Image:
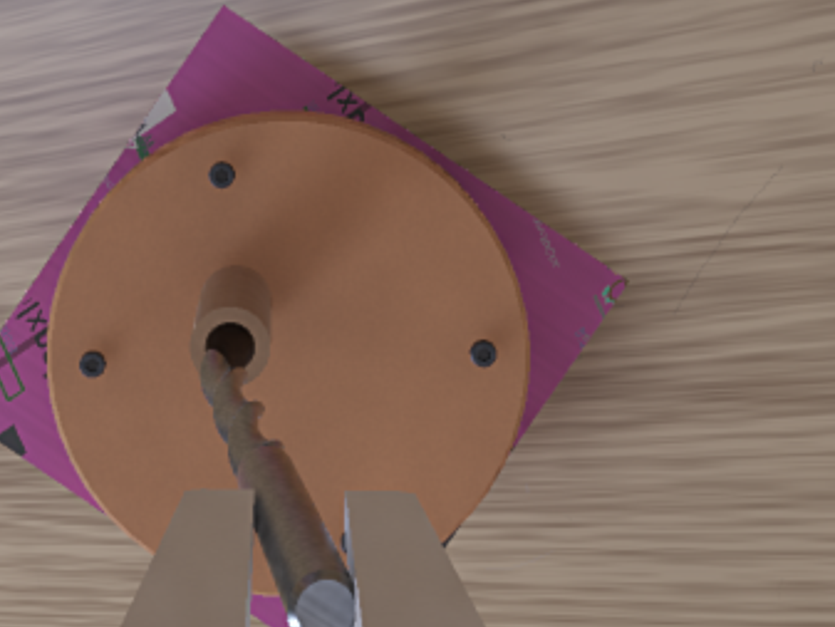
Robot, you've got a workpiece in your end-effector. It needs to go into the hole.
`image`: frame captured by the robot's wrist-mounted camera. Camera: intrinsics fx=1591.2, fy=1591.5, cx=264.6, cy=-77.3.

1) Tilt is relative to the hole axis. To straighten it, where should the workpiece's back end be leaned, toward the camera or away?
It should be leaned away from the camera.
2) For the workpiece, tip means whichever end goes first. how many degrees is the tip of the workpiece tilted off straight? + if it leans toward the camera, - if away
-4°
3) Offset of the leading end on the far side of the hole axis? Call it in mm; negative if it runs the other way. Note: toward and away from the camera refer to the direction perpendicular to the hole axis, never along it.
+0.6
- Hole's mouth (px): (230, 347)
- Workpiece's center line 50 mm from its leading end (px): (270, 485)
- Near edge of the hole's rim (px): (233, 322)
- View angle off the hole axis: 16°
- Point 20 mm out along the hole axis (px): (224, 389)
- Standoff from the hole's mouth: 9.6 mm
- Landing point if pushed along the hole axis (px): (222, 350)
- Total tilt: 9°
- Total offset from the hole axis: 1.2 mm
